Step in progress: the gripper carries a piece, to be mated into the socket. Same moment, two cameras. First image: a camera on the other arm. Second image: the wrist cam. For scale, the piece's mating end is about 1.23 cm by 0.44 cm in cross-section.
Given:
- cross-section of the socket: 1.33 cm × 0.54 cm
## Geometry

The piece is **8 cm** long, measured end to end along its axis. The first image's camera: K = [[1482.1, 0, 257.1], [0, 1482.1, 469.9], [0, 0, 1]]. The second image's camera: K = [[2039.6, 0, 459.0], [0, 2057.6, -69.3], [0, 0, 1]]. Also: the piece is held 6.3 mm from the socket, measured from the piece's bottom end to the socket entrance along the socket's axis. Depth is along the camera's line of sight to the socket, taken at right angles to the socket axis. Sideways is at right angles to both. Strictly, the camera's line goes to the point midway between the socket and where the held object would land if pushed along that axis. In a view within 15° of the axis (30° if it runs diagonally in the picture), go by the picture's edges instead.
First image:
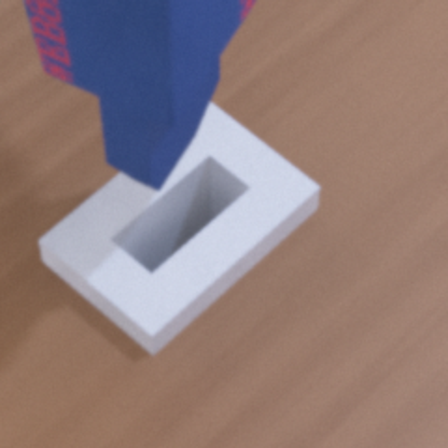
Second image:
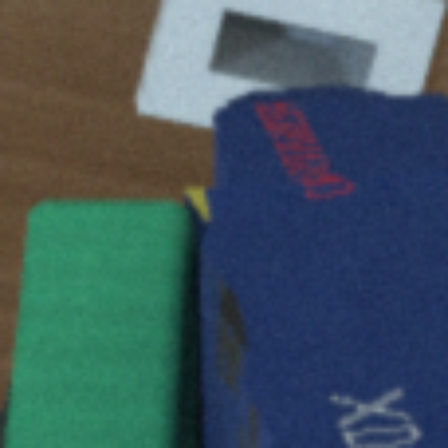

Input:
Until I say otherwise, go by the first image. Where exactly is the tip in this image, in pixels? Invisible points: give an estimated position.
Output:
[165, 158]
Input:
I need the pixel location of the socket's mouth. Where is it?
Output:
[181, 213]
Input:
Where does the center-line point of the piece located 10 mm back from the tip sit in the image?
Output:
[161, 87]
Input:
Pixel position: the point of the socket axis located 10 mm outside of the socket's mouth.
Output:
[179, 146]
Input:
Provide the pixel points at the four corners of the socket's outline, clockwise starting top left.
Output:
[109, 239], [209, 154], [251, 187], [151, 274]
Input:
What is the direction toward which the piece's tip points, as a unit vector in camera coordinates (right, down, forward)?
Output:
[-0.02, 0.40, 0.92]
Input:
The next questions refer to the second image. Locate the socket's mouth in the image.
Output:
[293, 57]
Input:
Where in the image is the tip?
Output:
[295, 102]
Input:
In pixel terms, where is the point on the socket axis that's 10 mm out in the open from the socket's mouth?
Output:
[309, 93]
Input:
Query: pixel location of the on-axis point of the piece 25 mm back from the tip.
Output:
[349, 212]
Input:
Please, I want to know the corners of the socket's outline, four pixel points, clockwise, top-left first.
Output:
[223, 8], [378, 43], [361, 104], [207, 71]
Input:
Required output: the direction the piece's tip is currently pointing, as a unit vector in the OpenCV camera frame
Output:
[-0.22, -0.22, 0.95]
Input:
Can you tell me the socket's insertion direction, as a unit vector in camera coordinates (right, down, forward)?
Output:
[-0.20, -0.22, 0.95]
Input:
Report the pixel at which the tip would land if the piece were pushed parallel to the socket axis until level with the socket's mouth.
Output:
[285, 79]
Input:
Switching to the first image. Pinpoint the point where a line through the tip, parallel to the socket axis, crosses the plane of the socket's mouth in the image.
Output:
[167, 200]
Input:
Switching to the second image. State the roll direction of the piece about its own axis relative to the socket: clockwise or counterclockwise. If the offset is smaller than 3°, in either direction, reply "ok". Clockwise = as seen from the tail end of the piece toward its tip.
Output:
Counterclockwise
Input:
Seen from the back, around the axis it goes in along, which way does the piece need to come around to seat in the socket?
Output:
Clockwise
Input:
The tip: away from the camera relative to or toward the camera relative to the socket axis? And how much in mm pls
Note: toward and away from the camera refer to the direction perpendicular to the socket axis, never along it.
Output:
1 mm away
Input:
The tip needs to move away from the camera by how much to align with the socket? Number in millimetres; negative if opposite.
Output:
-1
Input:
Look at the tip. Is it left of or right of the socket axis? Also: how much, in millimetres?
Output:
1 mm left
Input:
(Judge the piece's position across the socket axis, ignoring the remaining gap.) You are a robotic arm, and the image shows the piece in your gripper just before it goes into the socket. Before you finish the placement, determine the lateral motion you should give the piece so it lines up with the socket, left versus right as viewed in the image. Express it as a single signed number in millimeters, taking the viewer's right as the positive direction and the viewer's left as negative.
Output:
+1 mm
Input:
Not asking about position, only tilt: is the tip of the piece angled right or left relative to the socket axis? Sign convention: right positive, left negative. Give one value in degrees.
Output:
-1
